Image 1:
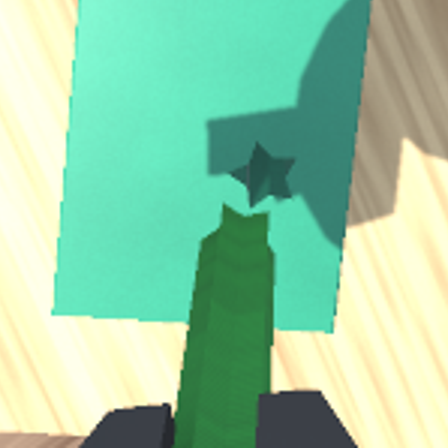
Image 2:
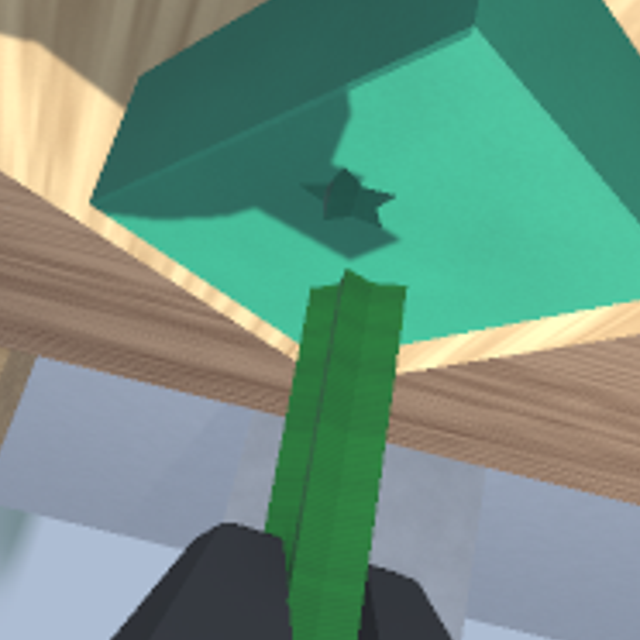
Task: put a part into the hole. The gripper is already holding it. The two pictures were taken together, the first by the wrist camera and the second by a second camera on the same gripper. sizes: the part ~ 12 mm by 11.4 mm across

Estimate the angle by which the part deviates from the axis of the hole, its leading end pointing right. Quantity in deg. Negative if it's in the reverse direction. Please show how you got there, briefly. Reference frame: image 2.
Leading end at (362, 294)
30 mm back along its center line: (321, 545)
If it were straight, that would be at (306, 541)
The difference has a component of 15.8 px right
At about 9.58 px/mm, that's 15.8 / 9.58 = 1.6 mm
Its back end leans asin(1.6 / 30) = 3° that way, so its leading end points left
Answer: -3
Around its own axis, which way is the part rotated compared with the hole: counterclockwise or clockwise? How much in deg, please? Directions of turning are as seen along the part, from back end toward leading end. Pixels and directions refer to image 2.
13° counterclockwise
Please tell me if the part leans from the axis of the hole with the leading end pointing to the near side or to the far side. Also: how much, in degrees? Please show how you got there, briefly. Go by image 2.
Leading end at (362, 294)
30 mm back along its center line: (321, 545)
If it were straight, that would be at (306, 541)
The difference has a component of 0.7 px to the far side
At about 2.16 px/mm, that's 0.7 / 2.16 = 0.3 mm
Its back end leans asin(0.3 / 30) = 1° that way, so its leading end points to the near side
Answer: 1° to the near side
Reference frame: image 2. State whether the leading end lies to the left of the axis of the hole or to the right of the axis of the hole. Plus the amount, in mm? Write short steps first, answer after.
Leading end at (362, 294), hole at (348, 199)
Gap along the axis ≈ 11.9 mm
Pushed straight in, it lands at (381, 212)
Its miss has a component of 34.8 px right
Scale that way ≈ 8.09 px/mm
Offset = 34.8 / 8.09 = 4.3 mm
Answer: 4.3 mm right
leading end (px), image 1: (240, 236)
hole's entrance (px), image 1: (264, 176)
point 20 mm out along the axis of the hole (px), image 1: (267, 264)
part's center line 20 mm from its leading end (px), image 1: (230, 349)
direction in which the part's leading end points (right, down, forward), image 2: [0.15, -0.90, 0.42]
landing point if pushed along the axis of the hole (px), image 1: (241, 186)
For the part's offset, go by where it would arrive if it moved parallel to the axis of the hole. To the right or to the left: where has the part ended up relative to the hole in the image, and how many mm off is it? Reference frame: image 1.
To the left, 4.1 mm
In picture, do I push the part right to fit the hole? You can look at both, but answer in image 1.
Yes
